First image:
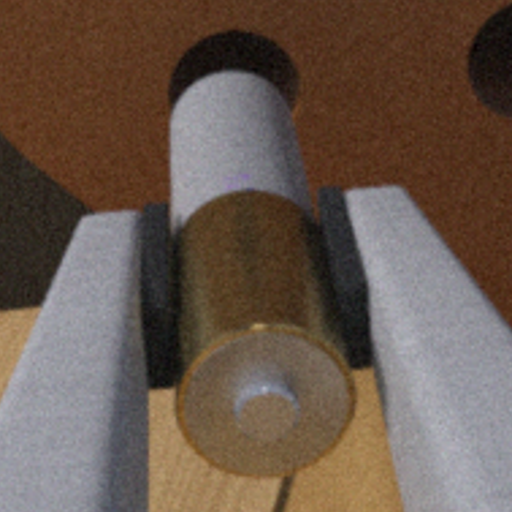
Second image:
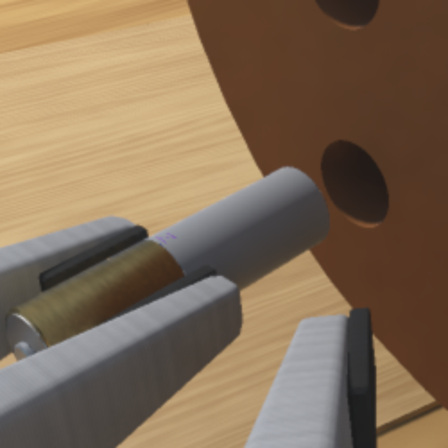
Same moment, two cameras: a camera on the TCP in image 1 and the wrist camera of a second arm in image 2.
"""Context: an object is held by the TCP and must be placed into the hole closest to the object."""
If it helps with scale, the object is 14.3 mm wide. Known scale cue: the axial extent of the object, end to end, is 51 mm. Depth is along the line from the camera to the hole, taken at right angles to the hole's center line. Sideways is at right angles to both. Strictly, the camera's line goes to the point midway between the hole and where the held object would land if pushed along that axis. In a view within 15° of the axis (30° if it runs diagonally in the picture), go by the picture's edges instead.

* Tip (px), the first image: (231, 127)
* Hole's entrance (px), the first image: (234, 93)
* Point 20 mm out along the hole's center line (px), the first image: (244, 165)
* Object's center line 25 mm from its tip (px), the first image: (245, 238)
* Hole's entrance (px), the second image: (354, 184)
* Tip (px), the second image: (302, 204)
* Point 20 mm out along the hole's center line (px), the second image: (269, 231)
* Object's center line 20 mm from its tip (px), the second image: (208, 257)
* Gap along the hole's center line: 11.7 mm
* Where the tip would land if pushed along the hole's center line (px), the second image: (350, 178)
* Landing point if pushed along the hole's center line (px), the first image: (227, 87)

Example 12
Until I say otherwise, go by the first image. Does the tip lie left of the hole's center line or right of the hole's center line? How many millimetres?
0.9 mm left

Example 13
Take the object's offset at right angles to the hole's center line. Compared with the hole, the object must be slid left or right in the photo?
Right

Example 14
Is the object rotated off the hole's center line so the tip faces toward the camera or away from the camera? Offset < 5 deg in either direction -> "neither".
neither

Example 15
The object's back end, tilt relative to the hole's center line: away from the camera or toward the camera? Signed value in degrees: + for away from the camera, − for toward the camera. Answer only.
+1

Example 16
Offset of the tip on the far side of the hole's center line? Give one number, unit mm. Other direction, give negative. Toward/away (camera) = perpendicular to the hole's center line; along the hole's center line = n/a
-0.9

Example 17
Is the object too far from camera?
No
